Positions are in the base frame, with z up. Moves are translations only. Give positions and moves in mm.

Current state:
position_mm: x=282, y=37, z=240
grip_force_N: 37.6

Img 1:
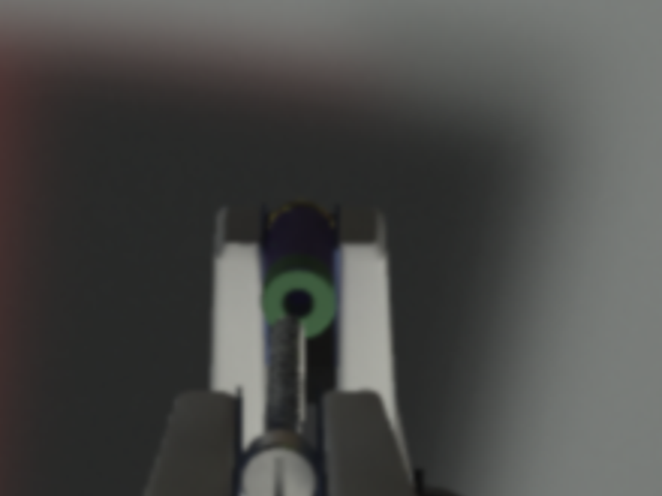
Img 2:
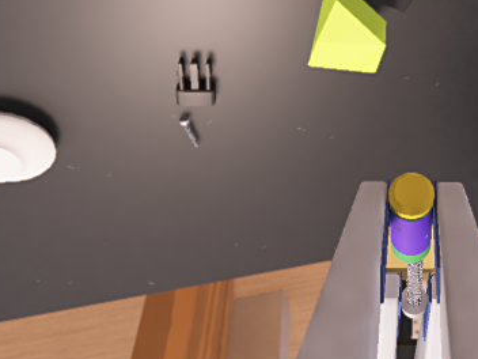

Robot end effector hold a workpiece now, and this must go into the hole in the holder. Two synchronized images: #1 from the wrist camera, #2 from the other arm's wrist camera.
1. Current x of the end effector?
282
